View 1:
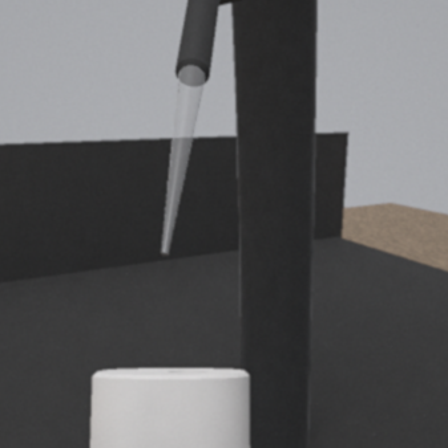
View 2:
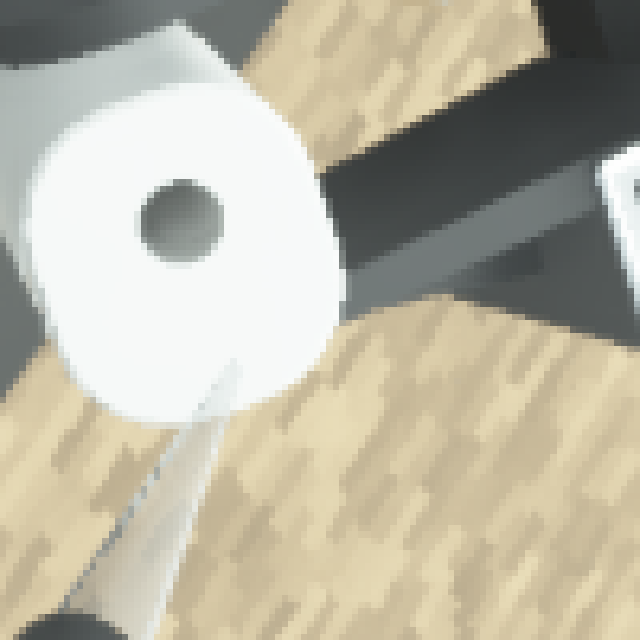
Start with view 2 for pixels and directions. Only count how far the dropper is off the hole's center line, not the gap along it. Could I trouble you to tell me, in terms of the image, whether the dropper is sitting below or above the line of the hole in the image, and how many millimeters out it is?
Below, 4 mm
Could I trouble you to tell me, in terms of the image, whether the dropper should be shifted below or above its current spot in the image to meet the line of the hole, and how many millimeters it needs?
Above, 4 mm
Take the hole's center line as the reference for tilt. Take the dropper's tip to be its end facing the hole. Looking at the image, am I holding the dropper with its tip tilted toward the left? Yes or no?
No
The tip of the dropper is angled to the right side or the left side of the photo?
It is angled to the right side.
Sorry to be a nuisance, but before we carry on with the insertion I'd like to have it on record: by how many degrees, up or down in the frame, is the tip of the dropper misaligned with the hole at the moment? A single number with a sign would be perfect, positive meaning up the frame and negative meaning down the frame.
+2°
